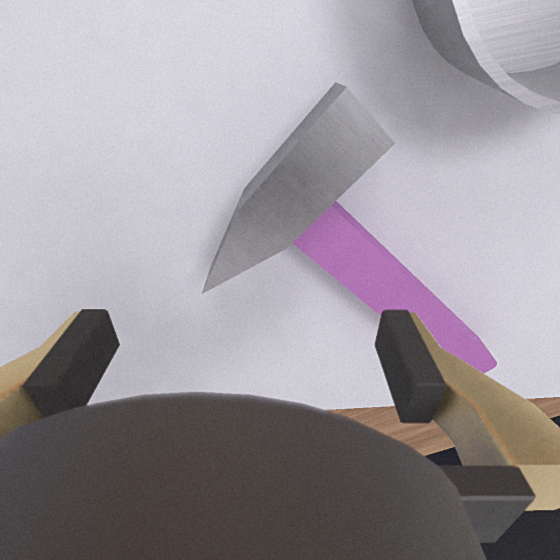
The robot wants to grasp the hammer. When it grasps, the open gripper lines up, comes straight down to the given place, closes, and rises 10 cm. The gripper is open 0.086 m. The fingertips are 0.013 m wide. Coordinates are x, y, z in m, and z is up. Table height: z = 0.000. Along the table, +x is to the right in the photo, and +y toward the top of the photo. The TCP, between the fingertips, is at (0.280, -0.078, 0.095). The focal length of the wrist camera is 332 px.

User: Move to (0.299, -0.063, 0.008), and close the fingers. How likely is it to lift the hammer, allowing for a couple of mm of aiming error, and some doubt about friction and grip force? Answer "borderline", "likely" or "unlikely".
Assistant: borderline

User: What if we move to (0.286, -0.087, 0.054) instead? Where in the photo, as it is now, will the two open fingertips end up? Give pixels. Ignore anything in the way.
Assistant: (173, 280) and (366, 280)

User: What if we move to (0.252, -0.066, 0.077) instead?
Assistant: (46, 268) and (291, 268)
